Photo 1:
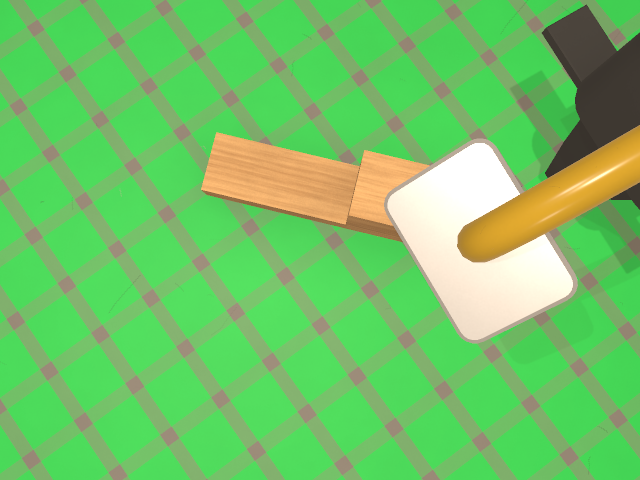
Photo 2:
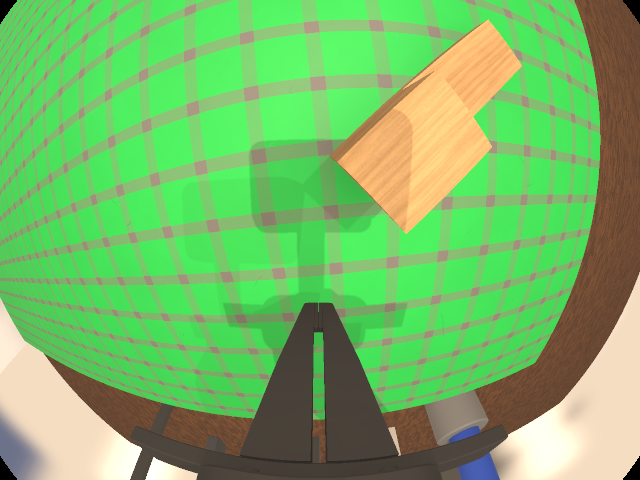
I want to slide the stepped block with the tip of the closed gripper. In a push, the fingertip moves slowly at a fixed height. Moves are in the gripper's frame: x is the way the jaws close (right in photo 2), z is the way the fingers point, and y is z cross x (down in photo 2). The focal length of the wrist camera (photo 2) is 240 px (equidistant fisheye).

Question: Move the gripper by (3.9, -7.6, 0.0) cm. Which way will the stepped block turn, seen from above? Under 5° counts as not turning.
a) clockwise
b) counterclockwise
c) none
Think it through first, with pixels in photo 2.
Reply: The push goes from (318, 305) to (405, 161).
In photo 2, it goes mostly up.
The center of mass is at (427, 116).
The push's line passes through the center of mass.
Pushing up, through the center of mass, slides it with almost no turn.
Answer: c

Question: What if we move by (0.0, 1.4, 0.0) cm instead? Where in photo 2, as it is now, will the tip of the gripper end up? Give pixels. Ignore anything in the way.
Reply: (318, 324)

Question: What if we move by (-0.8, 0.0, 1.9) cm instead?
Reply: (304, 286)

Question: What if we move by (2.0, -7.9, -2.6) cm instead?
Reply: (378, 154)
